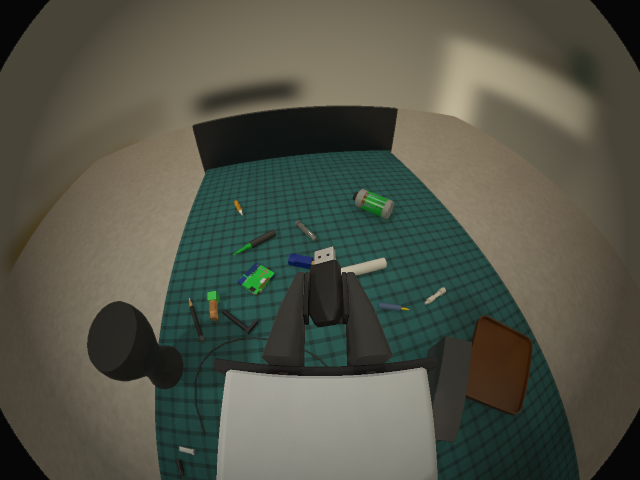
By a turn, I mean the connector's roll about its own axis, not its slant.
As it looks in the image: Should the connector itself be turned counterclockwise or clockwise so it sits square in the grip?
Clockwise
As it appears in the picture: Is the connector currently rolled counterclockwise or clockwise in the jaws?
Counterclockwise
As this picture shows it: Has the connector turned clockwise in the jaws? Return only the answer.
No
